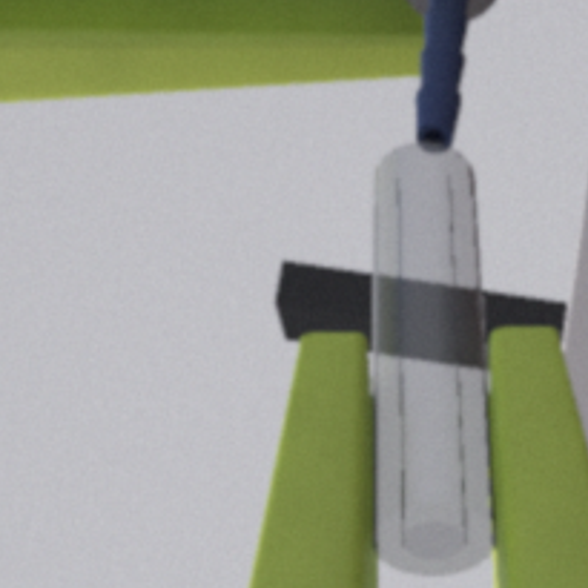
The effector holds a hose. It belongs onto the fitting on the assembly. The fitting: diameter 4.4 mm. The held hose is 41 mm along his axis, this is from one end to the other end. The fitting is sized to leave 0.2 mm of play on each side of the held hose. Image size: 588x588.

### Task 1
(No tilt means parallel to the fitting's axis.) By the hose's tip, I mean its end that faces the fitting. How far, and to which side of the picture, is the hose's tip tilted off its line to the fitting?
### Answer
5° to the left
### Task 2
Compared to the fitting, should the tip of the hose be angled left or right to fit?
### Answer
Right.
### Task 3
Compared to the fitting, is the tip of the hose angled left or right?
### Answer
Left.
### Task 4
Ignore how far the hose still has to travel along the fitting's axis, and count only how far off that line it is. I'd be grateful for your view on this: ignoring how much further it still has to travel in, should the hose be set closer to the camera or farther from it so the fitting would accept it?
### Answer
closer
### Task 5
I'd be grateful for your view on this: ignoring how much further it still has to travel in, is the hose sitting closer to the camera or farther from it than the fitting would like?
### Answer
farther
